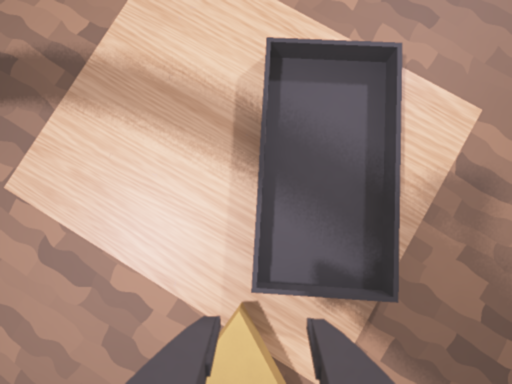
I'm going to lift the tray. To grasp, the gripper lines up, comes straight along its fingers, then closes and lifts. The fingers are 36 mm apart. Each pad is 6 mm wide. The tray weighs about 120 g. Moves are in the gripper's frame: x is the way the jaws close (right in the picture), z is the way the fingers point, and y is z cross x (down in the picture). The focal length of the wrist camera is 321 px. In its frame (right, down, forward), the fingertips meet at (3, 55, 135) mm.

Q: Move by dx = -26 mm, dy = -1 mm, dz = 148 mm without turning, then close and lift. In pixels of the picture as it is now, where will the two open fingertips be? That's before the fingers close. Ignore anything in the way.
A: (214, 211) and (256, 211)

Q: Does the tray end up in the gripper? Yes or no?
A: No
